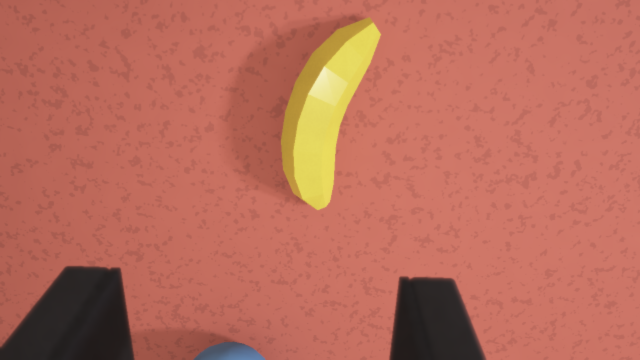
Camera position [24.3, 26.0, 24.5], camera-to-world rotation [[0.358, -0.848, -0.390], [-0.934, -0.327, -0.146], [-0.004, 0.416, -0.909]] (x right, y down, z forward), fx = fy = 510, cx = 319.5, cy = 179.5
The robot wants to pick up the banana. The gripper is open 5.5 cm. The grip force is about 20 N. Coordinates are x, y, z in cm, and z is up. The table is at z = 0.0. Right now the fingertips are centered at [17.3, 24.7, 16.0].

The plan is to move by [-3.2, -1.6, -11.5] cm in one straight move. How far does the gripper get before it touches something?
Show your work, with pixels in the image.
Path of the gripper's tip: [261, 318] to [302, 210]
Height above the table: 16.0 cm to 4.6 cm
Nothing is in the way.
Answer: All the way

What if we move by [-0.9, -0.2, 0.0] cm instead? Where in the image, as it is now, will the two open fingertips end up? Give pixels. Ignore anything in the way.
[129, 350] and [384, 358]
